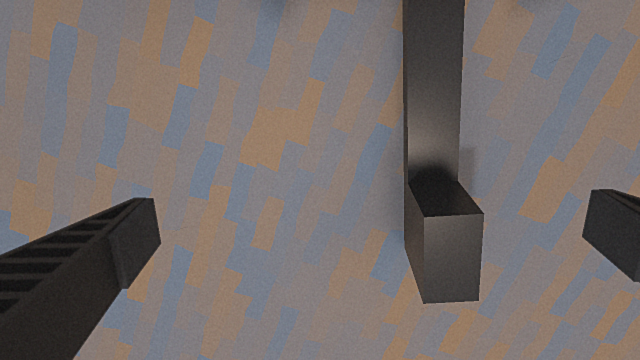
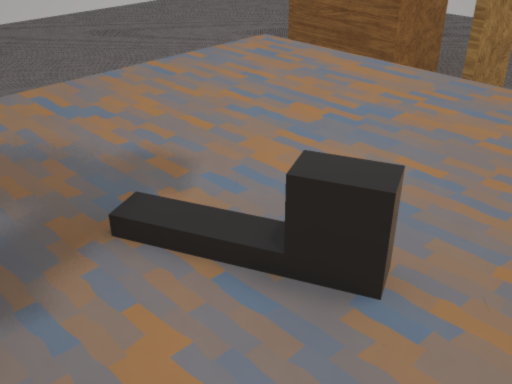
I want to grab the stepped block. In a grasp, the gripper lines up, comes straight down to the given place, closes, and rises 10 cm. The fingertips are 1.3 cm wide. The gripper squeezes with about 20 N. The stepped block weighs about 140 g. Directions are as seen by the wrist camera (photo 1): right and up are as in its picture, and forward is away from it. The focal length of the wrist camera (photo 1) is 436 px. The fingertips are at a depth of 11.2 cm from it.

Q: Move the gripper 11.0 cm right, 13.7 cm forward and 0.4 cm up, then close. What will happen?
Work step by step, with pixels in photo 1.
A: Open fingertips: [437, 190] and [631, 187]
Their height above the table: 3.5 cm
Way in: a finger hits the stepped block at [450, 215].
Answer: A finger hits the stepped block on the way in.
